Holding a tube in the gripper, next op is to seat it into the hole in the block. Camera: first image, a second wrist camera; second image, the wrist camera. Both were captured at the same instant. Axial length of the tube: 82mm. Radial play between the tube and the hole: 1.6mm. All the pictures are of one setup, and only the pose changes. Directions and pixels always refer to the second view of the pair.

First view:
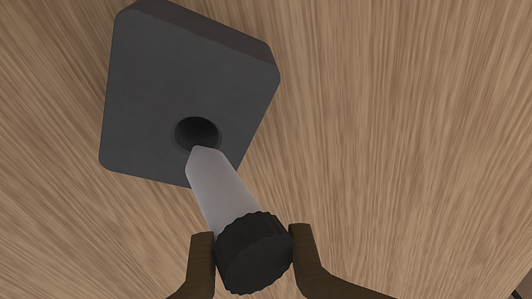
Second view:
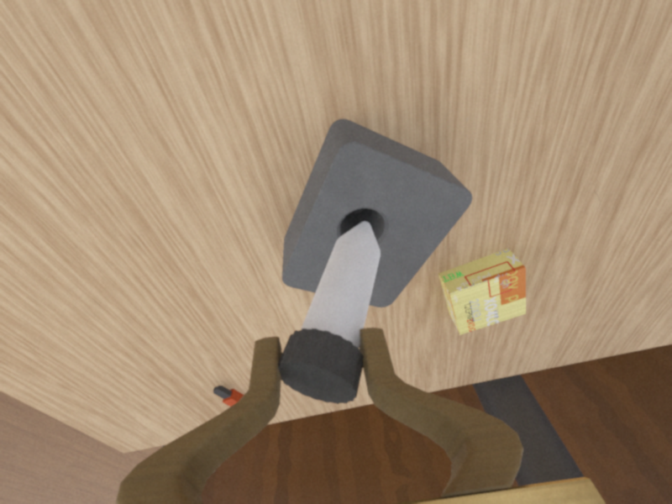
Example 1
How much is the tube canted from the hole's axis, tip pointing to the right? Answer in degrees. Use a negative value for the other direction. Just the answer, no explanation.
22
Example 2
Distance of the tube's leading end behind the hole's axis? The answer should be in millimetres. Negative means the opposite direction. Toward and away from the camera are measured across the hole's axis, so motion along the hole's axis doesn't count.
-5.1
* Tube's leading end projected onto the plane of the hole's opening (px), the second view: [363, 221]
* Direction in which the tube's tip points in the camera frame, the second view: [0.26, -0.66, 0.70]
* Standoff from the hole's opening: 4.0 mm

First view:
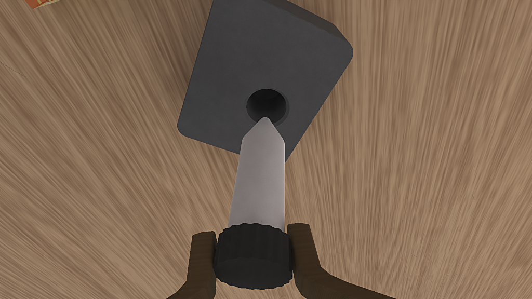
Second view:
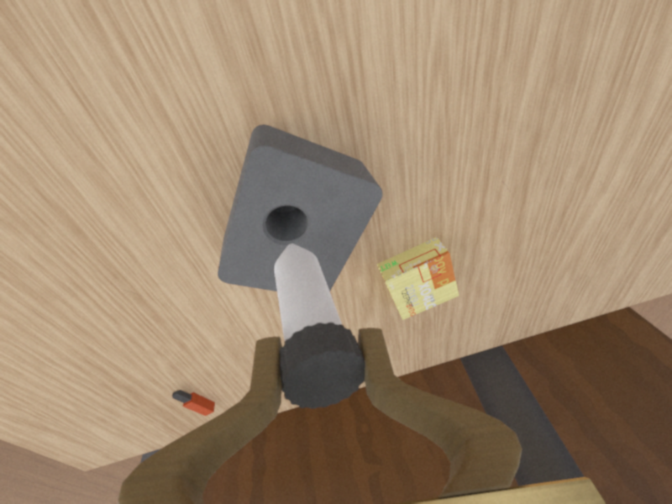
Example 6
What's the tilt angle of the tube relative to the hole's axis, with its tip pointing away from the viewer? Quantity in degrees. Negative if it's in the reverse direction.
6
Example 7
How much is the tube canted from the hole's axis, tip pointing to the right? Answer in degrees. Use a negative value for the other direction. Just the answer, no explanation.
-3
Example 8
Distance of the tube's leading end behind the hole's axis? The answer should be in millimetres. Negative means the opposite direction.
2.7
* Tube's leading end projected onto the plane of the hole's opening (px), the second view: [289, 229]
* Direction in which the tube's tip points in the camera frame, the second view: [-0.25, -0.50, 0.83]
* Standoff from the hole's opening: 18.4 mm

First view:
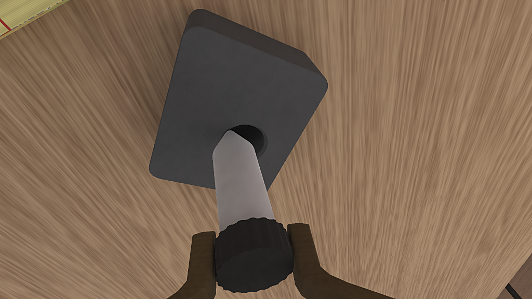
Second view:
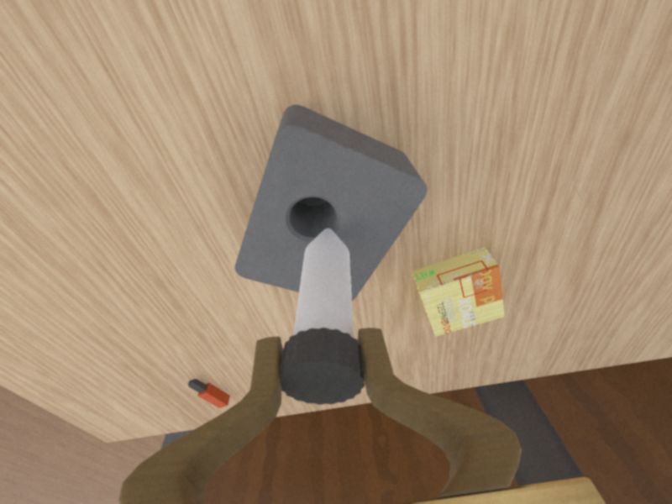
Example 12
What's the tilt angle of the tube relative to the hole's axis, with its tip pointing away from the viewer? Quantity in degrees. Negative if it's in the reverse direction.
0
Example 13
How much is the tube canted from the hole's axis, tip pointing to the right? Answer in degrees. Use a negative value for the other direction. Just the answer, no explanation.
4
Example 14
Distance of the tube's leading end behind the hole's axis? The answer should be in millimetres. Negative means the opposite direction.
7.9
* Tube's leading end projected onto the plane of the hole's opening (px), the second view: [328, 232]
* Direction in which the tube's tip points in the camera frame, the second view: [0.01, -0.62, 0.79]
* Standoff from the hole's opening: 0.3 mm

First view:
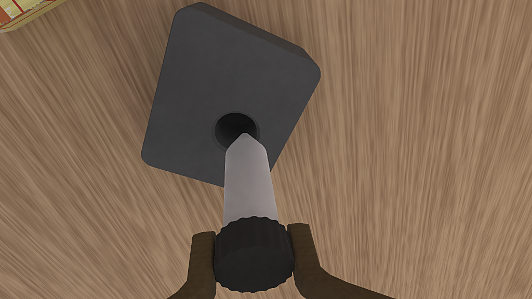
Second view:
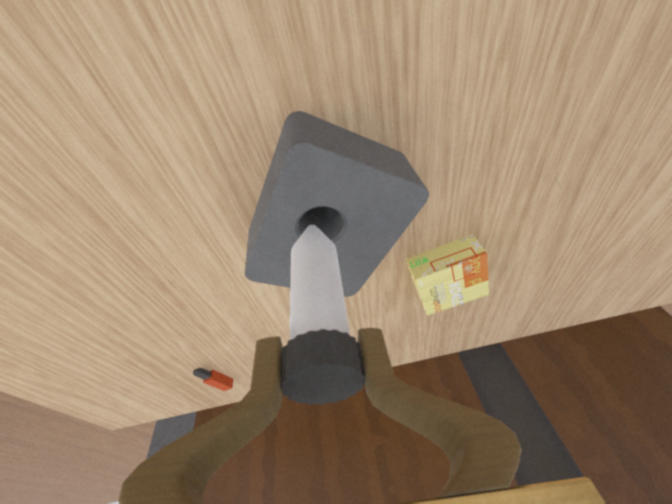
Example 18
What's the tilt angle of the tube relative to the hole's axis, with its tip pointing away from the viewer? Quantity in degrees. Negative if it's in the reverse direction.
4
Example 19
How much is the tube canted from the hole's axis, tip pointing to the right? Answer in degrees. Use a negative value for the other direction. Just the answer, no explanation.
2
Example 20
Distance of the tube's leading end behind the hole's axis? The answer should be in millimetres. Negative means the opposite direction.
-1.6
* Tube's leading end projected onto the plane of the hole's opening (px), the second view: [311, 226]
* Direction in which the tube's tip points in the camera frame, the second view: [-0.10, -0.64, 0.76]
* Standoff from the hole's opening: 2.2 mm
